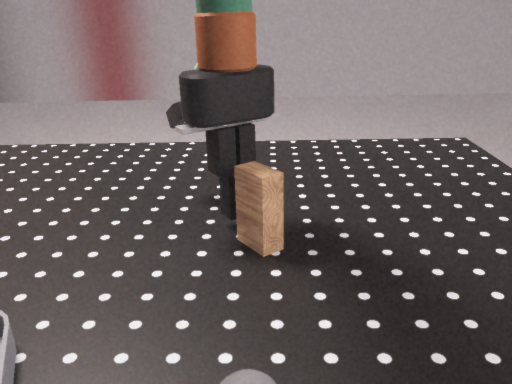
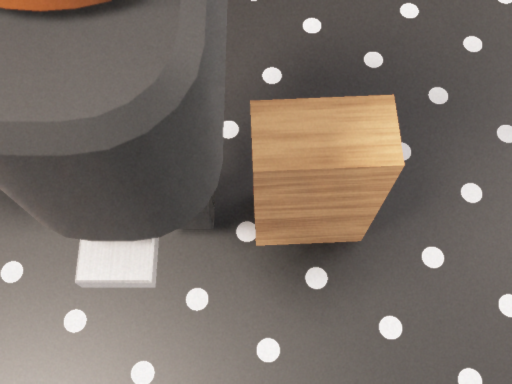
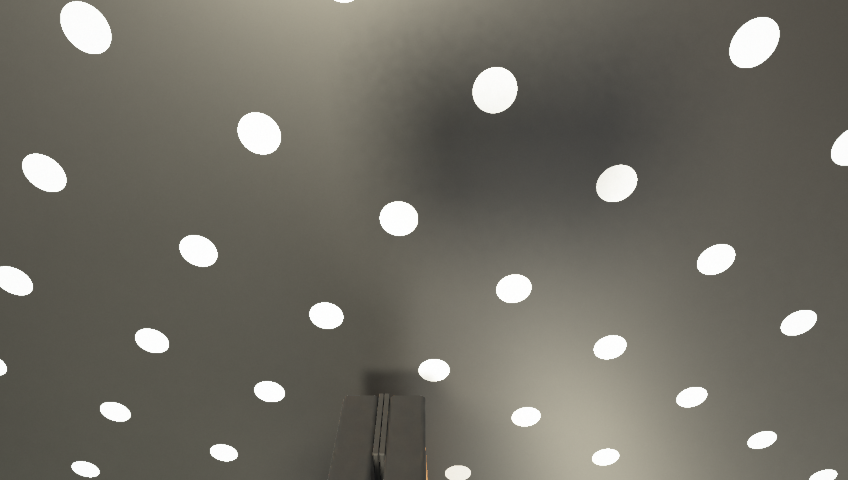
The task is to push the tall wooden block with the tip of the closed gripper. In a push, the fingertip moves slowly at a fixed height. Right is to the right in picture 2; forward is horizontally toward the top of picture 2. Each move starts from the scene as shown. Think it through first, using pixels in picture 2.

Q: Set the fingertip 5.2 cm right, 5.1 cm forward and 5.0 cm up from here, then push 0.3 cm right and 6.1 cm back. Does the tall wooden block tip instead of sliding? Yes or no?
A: Center of mass: (314, 181)
Path: (308, 41) to (322, 185)
The push is 6.4 cm up, and the edge of the base is 1.3 cm past the center of mass.
Tipping takes table friction over about 0.2, and most tables have more.
Answer: Yes

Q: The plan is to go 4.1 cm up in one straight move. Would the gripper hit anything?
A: Path of the gripper's tip: (188, 205) to (174, 167)
Height above the table: 1.4 cm to 5.6 cm
Nothing is in the way.
Answer: No.

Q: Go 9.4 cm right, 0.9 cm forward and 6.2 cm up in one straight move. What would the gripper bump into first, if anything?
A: Path of the gripper's tip: (188, 205) to (436, 116)
Height above the table: 1.4 cm to 7.7 cm
After 1.8 cm, a finger hits the tall wooden block at (251, 109).
Answer: The tall wooden block
